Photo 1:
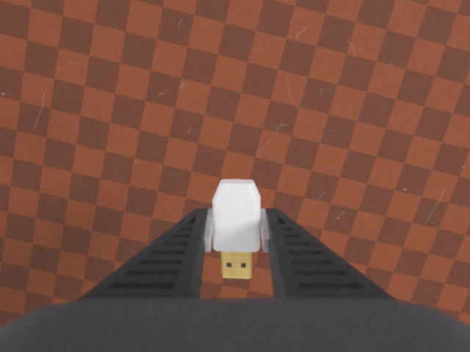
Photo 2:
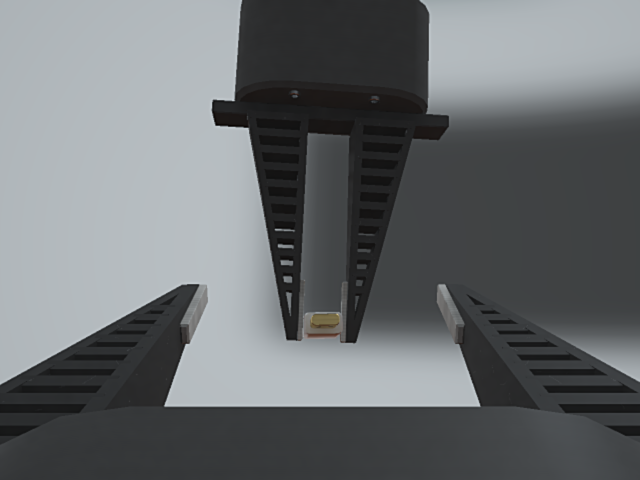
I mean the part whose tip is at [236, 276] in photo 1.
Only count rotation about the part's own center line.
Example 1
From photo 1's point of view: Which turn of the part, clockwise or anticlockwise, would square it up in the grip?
anticlockwise

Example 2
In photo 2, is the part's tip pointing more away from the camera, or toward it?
toward
